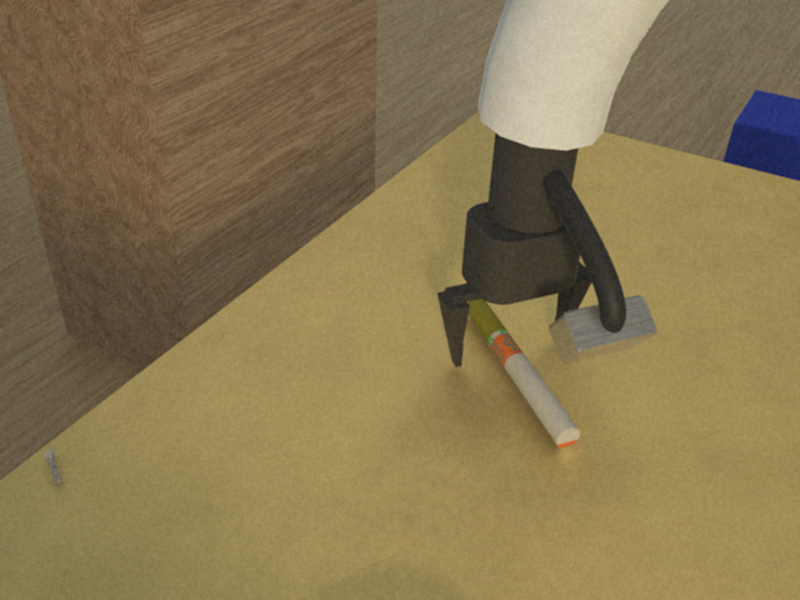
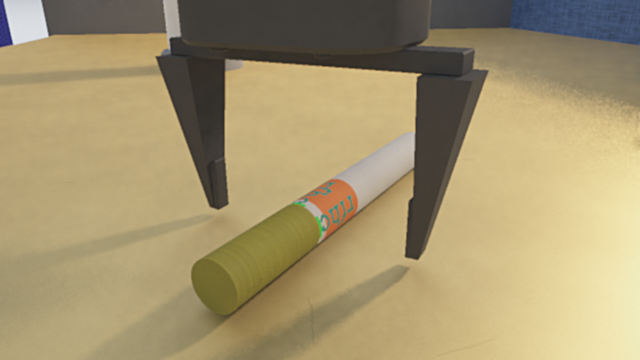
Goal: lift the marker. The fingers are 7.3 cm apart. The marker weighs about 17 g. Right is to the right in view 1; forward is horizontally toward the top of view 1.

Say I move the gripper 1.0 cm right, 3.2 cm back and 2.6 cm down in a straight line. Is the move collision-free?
No
